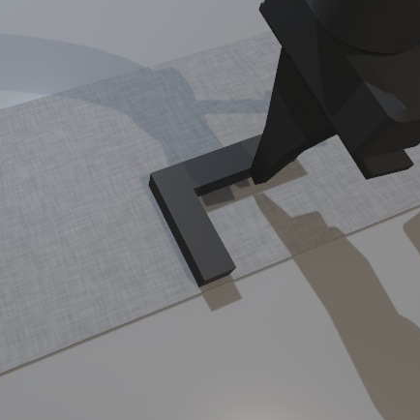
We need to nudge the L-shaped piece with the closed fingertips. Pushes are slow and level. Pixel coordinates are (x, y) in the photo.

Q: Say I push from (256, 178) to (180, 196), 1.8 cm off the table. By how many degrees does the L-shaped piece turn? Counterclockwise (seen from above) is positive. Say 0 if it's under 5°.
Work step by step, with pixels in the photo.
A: In the photo, it goes mostly left.
The center of mass is at (216, 189).
The push's line passes through the center of mass.
Pushing left, through the center of mass, slides it with almost no turn.
Answer: 0
